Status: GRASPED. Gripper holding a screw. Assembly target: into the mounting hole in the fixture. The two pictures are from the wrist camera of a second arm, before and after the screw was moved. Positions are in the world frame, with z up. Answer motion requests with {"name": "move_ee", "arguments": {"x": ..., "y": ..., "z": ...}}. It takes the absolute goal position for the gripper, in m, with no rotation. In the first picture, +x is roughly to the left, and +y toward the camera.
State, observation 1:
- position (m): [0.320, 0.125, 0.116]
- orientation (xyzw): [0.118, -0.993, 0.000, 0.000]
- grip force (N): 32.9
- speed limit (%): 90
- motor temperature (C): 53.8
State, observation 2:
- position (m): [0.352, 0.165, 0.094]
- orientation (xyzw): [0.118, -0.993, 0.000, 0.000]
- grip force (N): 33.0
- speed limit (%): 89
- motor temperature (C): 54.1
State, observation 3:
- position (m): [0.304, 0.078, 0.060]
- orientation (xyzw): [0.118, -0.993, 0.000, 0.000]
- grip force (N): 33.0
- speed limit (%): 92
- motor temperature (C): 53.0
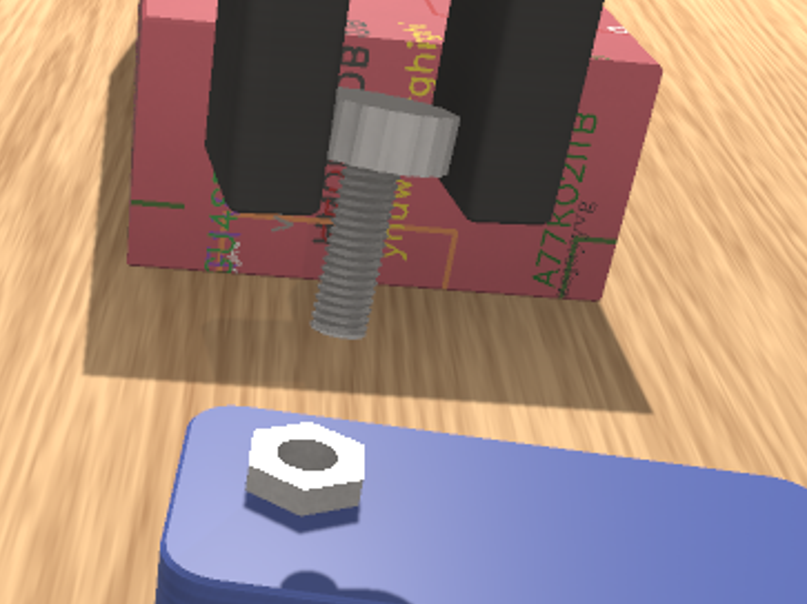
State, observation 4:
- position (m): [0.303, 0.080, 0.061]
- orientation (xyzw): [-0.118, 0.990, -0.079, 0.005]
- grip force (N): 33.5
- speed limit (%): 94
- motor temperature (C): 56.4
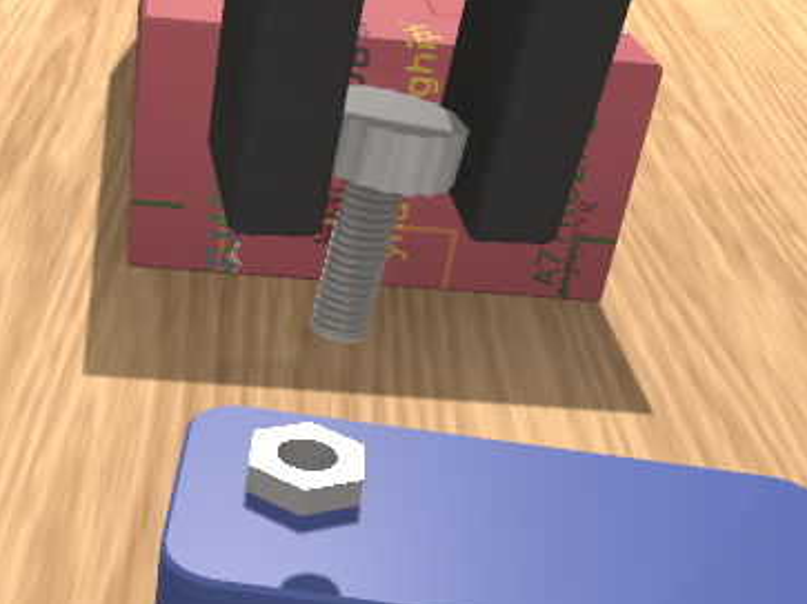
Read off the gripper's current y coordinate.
0.080
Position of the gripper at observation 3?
[0.304, 0.078, 0.060]
